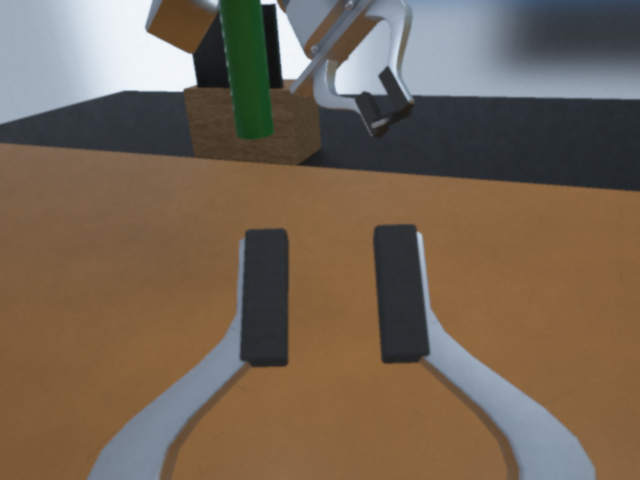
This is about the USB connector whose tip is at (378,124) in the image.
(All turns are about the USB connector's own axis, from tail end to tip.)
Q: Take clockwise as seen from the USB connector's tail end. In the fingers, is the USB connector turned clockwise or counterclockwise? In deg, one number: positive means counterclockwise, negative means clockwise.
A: 19.7

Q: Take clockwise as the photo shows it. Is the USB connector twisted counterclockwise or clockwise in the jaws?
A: Clockwise

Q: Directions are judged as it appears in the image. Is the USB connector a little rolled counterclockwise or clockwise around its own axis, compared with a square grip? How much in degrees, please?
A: 19.7° clockwise

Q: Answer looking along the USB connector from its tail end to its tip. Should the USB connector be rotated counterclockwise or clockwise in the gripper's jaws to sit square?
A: Clockwise
